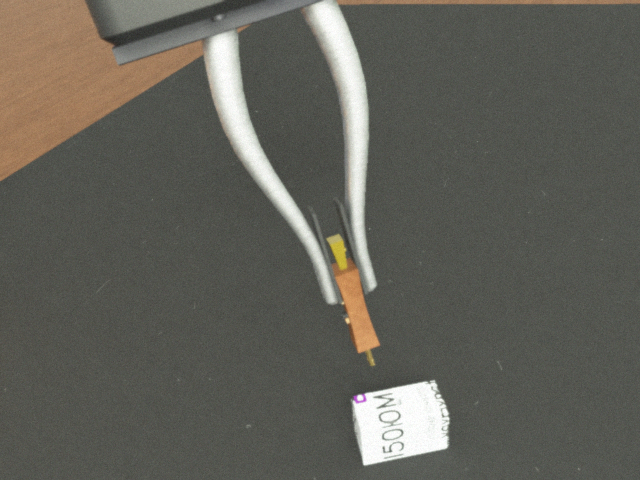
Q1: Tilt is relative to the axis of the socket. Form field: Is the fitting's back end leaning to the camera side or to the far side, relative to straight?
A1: The back end leans 8° to the far side.
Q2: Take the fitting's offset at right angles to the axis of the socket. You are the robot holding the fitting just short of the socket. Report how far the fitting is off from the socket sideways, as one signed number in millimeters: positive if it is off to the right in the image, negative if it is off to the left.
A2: -10.8 mm
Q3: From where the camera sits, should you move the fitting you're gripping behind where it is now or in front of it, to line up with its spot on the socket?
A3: Behind
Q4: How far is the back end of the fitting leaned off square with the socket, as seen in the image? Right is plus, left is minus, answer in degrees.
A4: -10°
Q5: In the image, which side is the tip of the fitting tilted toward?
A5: Right
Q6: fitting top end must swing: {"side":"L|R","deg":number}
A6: {"side":"R","deg":10}
